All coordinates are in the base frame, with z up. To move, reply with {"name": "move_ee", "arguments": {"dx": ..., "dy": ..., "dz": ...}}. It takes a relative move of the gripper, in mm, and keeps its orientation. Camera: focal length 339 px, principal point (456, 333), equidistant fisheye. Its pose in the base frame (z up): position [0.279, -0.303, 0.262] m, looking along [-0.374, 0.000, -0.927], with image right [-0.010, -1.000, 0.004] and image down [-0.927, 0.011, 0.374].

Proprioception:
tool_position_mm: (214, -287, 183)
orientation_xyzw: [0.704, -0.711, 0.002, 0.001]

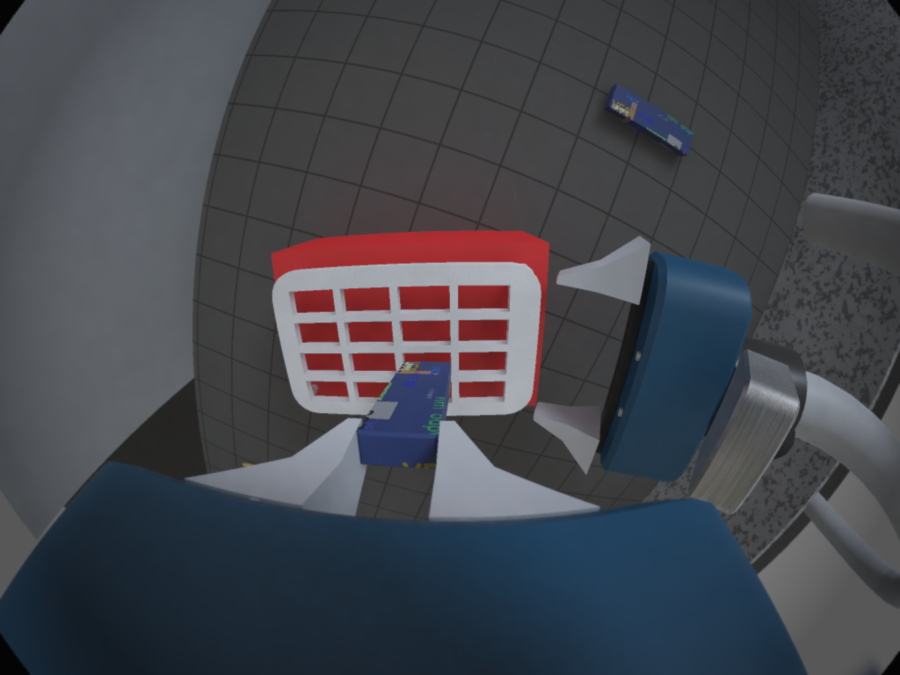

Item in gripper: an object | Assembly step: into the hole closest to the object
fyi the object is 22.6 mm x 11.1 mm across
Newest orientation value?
[0.704, -0.711, 0.002, 0.001]

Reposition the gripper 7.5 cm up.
{"name": "move_ee", "arguments": {"dx": 0, "dy": 0, "dz": 75}}
